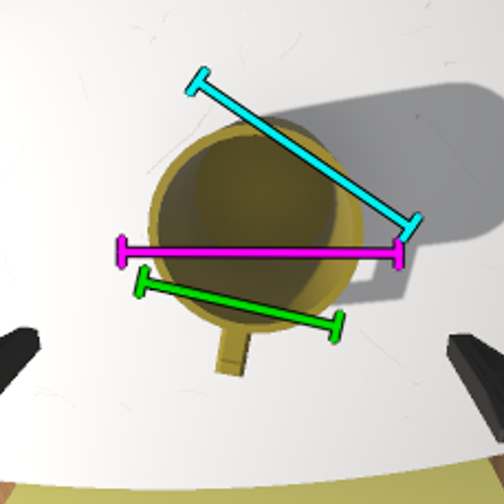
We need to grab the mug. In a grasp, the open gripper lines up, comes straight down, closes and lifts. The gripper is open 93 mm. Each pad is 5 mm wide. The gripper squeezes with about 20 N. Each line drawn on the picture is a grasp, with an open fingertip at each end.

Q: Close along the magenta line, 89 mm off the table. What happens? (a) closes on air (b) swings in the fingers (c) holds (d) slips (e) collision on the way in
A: a
